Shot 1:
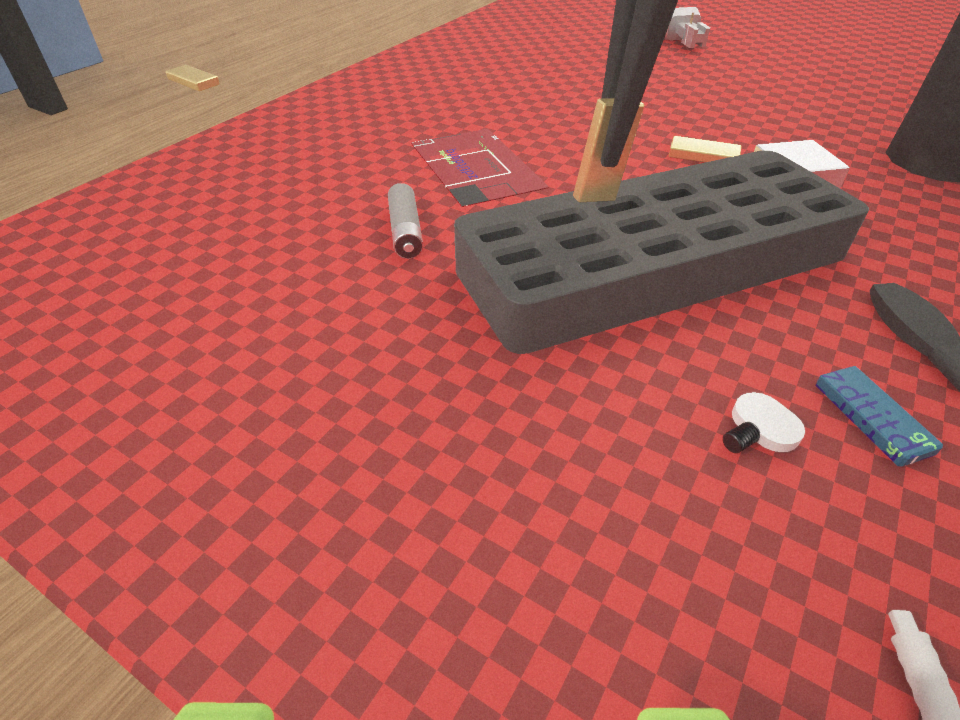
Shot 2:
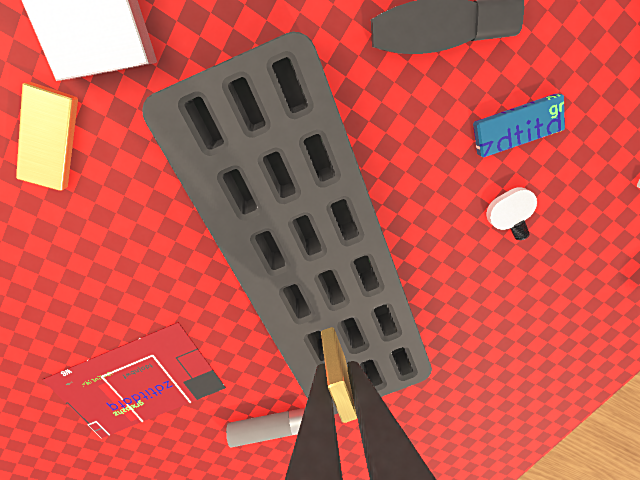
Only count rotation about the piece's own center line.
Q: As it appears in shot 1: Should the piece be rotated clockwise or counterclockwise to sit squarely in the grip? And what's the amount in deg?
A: 16 degrees clockwise

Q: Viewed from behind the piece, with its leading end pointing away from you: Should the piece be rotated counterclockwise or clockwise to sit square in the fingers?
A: clockwise

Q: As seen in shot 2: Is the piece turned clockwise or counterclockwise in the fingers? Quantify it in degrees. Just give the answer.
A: 16 degrees counterclockwise

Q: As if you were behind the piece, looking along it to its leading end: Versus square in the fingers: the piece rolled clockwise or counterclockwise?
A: counterclockwise
